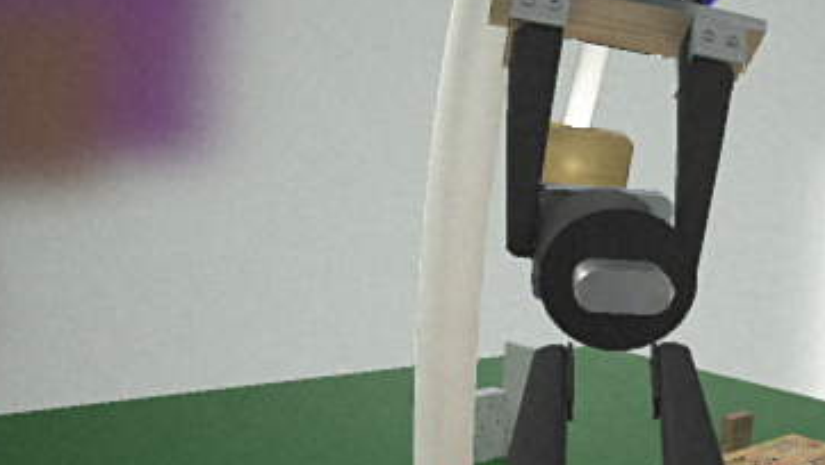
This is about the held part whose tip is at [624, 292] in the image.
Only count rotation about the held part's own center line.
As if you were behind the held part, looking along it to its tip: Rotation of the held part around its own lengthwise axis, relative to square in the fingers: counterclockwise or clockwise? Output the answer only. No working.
Clockwise
